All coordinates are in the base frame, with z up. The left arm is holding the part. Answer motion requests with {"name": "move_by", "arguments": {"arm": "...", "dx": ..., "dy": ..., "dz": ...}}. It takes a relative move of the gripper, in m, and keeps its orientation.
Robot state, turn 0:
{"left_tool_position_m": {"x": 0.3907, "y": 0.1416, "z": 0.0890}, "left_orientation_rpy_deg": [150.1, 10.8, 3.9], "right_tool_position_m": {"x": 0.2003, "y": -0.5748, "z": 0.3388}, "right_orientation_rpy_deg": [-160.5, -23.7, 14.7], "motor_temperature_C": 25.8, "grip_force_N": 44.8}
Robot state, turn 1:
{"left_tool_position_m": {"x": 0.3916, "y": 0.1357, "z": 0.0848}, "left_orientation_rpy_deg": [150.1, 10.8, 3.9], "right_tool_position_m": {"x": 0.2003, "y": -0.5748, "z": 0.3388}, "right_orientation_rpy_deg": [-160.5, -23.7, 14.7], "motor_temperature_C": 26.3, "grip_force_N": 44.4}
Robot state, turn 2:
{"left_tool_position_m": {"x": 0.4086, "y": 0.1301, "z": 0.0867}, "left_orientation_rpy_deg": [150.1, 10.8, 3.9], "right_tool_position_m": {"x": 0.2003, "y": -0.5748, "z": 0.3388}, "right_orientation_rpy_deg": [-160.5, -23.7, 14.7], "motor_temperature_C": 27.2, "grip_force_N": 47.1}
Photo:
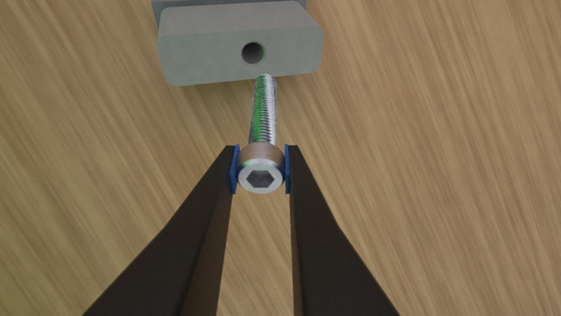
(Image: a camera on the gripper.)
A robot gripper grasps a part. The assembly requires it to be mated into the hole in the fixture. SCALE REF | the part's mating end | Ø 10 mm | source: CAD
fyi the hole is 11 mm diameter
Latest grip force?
47.1 N
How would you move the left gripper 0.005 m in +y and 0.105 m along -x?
{"name": "move_by", "arguments": {"arm": "left", "dx": -0.1050, "dy": 0.0050, "dz": 0.0000}}
